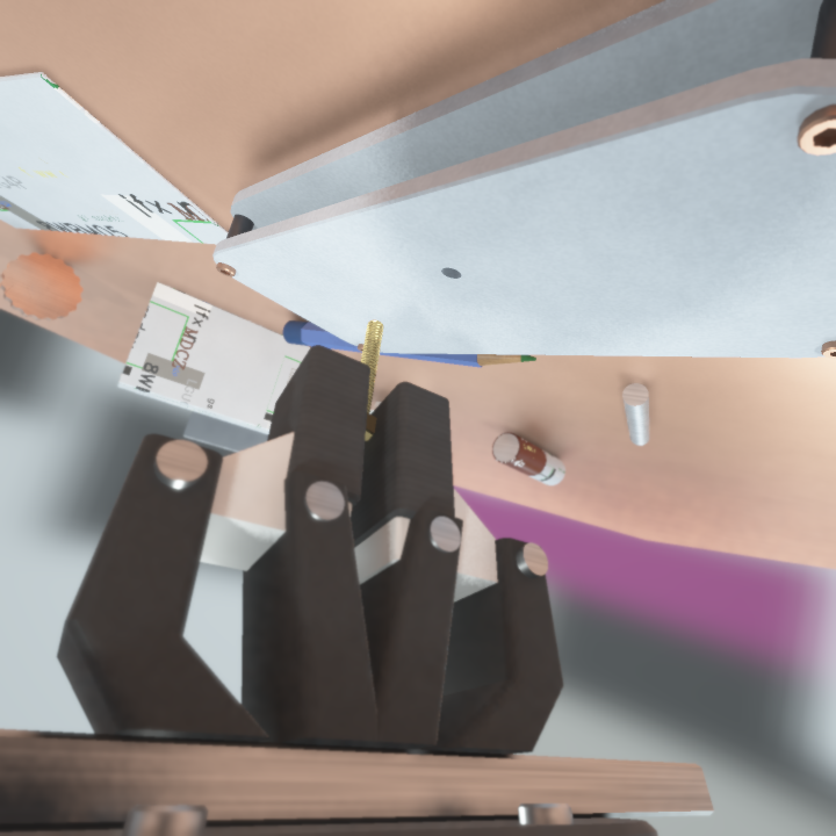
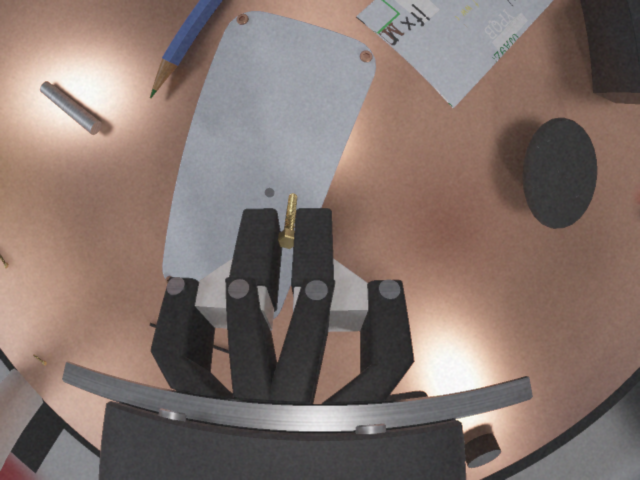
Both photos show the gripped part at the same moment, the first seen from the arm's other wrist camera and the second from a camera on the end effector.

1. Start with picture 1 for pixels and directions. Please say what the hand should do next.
Tilt the gripped part's back end 7.3 degrees left and 21.3 degrees farther from the camera, pivoting on its tip. Move the gripped part 10.4 mm right and 2.5 mm farther from the camera. Then guide it straight in.
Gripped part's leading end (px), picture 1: (375, 325)
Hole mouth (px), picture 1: (451, 273)
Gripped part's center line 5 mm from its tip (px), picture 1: (371, 347)
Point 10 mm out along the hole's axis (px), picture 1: (437, 322)
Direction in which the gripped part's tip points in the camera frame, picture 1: [0.09, -0.87, 0.48]
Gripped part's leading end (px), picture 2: (293, 196)
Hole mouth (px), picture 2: (269, 192)
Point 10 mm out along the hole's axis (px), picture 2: (264, 198)
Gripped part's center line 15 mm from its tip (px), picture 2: (289, 226)
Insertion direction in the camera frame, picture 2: [0.01, -0.35, 0.94]
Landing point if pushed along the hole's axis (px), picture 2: (297, 188)
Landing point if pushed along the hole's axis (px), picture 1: (399, 249)
